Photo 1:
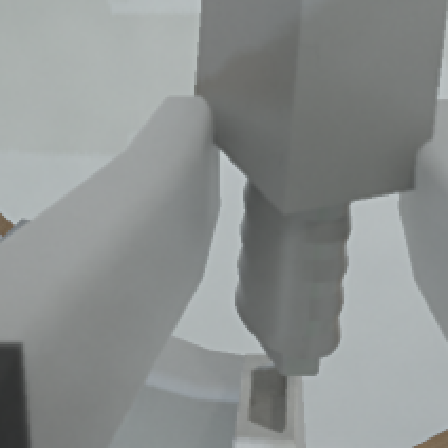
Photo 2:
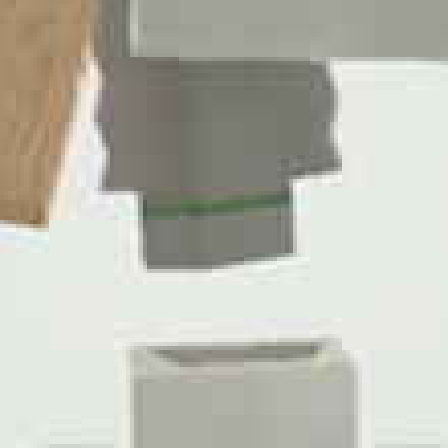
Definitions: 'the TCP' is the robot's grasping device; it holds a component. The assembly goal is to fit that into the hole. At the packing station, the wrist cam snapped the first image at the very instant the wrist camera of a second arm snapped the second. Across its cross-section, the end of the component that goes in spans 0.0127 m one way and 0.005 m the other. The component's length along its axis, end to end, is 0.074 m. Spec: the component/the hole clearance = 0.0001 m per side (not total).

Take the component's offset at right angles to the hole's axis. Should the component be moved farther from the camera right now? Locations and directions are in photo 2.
No
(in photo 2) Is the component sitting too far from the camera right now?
Yes
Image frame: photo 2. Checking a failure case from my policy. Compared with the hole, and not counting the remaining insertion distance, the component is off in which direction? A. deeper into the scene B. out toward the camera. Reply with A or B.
A
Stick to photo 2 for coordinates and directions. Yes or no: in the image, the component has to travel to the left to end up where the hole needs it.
No
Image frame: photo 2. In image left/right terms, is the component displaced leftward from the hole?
Yes
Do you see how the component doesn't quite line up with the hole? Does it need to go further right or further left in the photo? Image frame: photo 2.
It needs to go further right.
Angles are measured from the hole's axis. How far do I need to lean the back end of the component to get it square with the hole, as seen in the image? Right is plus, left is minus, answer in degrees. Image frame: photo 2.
3°
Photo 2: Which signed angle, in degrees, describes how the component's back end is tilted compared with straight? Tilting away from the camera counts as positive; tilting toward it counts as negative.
+3°
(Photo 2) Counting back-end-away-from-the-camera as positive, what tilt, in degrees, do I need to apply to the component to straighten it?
-3 degrees
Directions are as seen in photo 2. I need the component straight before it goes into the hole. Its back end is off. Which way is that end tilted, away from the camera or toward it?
Away from the camera.
